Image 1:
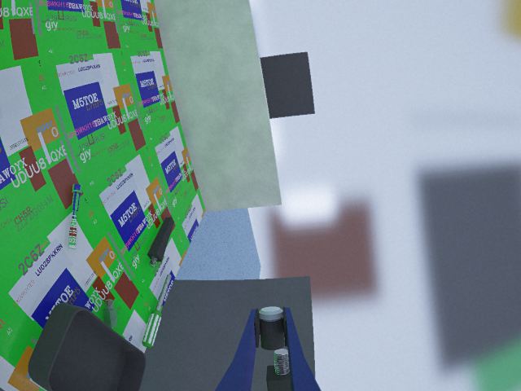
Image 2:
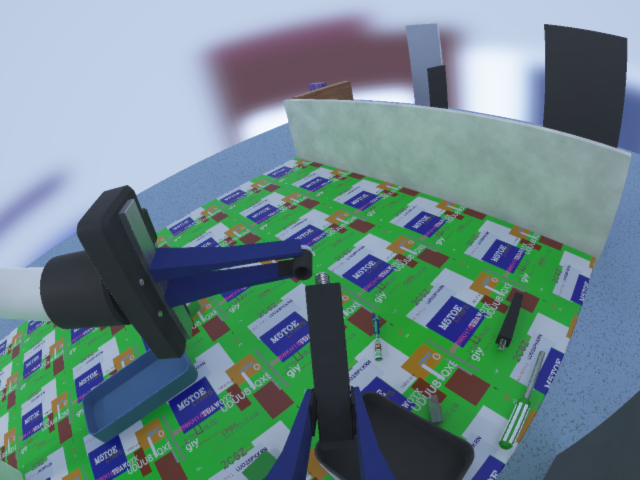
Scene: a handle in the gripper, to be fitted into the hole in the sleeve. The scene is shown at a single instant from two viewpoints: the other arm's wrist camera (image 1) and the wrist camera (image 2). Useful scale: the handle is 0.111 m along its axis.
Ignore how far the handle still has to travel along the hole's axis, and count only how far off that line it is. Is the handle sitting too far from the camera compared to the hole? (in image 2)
No
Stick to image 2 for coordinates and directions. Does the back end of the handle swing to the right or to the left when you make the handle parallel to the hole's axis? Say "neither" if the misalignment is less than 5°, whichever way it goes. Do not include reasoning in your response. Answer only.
neither
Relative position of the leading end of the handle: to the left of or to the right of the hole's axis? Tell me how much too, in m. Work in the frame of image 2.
right, 0.0134 m
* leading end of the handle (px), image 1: [281, 351]
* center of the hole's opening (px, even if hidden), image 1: [272, 345]
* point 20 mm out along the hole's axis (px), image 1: [274, 372]
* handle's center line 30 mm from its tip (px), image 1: [282, 385]
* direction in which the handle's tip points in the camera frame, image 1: [-0.06, -0.99, 0.14]
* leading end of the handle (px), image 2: [322, 277]
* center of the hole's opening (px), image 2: [302, 273]
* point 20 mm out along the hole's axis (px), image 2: [301, 293]
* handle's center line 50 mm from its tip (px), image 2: [327, 338]
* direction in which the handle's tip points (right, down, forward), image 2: [-0.06, -0.59, 0.81]
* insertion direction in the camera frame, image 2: [-0.02, -0.60, 0.80]
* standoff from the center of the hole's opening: 0.0110 m
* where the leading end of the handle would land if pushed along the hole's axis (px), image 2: [321, 266]
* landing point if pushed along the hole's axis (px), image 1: [280, 337]
